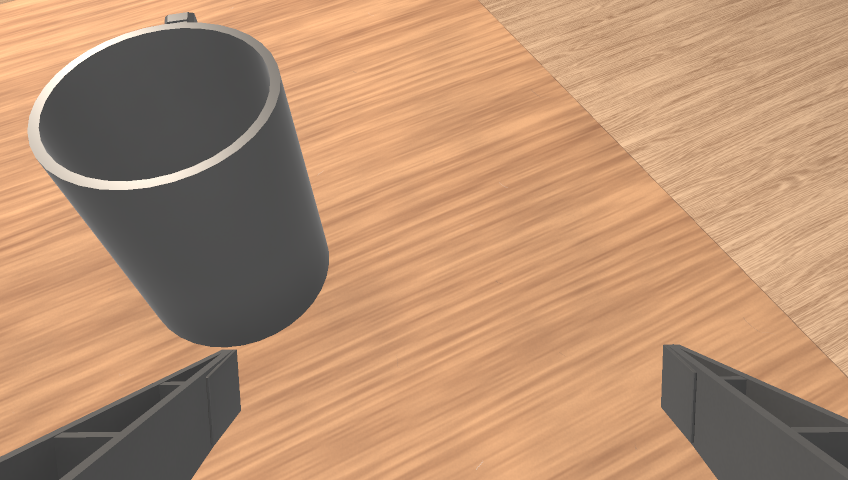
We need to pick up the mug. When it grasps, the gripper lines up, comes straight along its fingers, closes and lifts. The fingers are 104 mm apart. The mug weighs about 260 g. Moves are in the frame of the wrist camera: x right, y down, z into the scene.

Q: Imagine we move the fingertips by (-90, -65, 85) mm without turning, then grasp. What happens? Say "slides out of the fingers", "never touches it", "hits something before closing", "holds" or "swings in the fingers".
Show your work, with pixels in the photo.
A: Open fingertips: (70, 161) and (339, 155)
Their height above the table: 67 mm
Way in: clear.
The fingers overlap it by 57 mm from their tips.
Width at the pads: 81 mm
Once gripped, the pads press on it head-on.
Weight: about 260 g
Center of mass: (211, 195)
The pads can hold that.
Answer: holds
